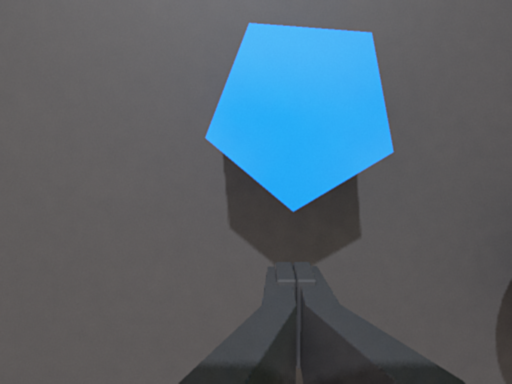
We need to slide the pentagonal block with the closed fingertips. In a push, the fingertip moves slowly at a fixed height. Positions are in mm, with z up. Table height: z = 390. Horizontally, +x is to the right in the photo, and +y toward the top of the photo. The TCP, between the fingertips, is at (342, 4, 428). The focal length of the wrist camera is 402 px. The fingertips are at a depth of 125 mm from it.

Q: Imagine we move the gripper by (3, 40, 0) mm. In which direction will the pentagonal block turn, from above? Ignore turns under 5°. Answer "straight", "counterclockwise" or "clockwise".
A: straight

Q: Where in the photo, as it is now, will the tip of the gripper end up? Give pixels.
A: (305, 173)
